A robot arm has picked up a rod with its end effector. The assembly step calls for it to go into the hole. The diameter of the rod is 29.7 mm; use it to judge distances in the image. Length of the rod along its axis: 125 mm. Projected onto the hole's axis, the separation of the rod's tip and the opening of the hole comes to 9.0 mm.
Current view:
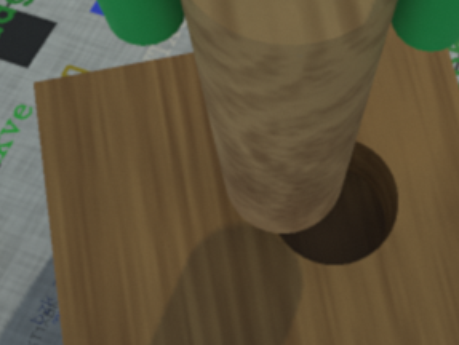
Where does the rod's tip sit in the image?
[284, 173]
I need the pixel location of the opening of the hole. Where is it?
[334, 199]
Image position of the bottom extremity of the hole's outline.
[333, 265]
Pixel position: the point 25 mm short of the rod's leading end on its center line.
[284, 147]
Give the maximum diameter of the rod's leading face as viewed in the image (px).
118
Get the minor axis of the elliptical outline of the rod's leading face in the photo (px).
115
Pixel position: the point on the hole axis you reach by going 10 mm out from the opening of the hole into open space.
[336, 191]
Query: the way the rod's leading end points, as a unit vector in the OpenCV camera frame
[-0.08, 0.38, 0.92]
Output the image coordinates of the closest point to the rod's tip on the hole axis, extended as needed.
[336, 192]
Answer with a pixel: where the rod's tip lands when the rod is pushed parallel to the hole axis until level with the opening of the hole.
[283, 181]
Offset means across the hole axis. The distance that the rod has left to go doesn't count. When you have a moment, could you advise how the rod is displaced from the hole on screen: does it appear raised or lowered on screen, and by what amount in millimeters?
Raised, 4 mm
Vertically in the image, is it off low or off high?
High
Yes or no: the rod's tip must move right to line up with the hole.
Yes
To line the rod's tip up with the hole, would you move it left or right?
Right
